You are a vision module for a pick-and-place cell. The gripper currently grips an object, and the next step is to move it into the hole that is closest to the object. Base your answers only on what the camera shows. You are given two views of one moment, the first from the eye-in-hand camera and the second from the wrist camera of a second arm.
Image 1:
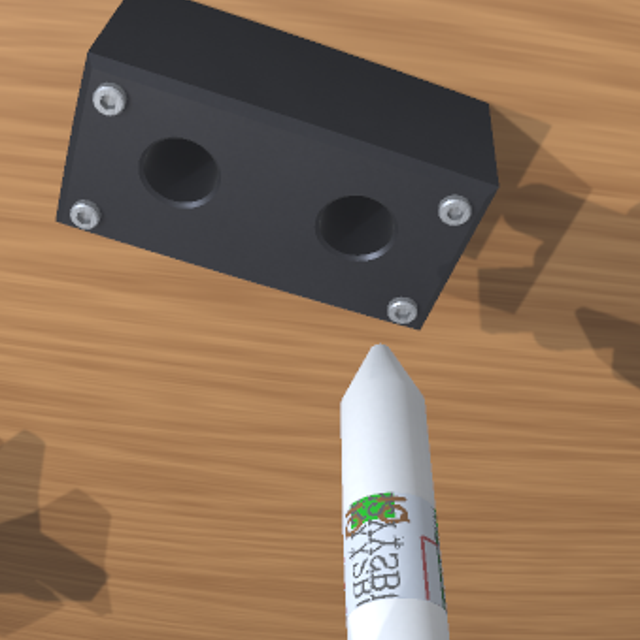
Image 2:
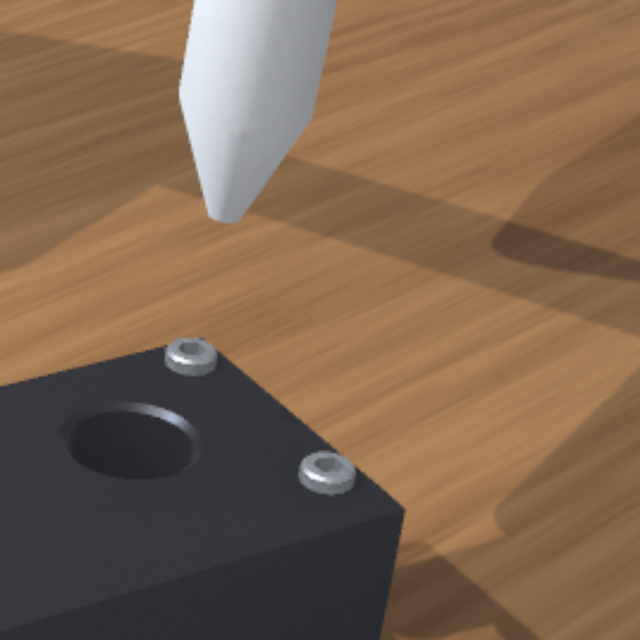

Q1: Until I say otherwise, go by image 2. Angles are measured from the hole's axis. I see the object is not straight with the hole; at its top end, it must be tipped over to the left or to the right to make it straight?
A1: It must be tipped to the left.

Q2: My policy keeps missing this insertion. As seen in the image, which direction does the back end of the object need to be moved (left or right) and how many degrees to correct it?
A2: Left, 4 degrees

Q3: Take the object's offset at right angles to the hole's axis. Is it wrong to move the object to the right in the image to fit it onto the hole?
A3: Yes

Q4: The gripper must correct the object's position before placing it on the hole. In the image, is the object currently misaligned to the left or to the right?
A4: To the right

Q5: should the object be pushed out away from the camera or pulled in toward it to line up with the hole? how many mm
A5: pulled in toward the camera, 1 mm

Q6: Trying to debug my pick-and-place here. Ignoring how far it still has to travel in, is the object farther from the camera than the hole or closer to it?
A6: Farther

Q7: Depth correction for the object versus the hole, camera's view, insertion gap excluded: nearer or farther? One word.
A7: nearer

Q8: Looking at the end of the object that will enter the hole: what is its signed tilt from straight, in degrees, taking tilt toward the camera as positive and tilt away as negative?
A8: 2°

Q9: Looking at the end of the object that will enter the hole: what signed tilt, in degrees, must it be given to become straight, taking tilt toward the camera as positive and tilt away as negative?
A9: -2°
